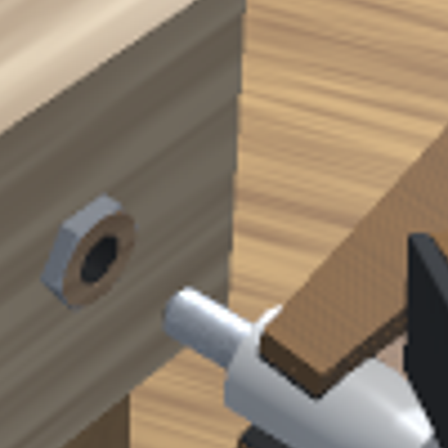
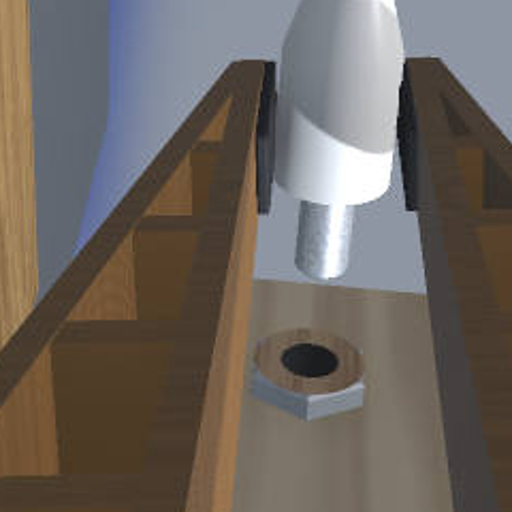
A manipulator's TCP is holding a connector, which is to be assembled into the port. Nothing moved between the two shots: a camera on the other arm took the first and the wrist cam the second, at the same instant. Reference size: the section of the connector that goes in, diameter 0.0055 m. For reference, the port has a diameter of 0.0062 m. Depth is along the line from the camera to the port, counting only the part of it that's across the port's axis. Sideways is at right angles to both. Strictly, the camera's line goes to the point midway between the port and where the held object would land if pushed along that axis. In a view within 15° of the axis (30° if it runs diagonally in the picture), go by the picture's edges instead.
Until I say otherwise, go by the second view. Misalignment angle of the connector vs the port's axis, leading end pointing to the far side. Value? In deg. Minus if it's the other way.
+3
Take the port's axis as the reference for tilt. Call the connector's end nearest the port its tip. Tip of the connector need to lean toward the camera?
Yes
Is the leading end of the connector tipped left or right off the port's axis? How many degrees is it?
Right, 1°
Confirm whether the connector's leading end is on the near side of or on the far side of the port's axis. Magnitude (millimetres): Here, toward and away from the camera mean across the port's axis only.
0.0 mm
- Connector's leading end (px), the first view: (173, 307)
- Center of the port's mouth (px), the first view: (99, 259)
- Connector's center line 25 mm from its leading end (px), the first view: (371, 426)
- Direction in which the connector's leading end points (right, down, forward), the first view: [-0.75, -0.39, 0.54]
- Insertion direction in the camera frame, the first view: [-0.71, -0.40, 0.58]
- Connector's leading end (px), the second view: (320, 269)
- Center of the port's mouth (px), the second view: (309, 360)
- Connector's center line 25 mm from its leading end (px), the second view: (343, 46)
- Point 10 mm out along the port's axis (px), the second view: (319, 274)
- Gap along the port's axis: 10.6 mm
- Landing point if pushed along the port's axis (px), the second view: (309, 360)
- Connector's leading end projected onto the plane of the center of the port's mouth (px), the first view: (99, 259)
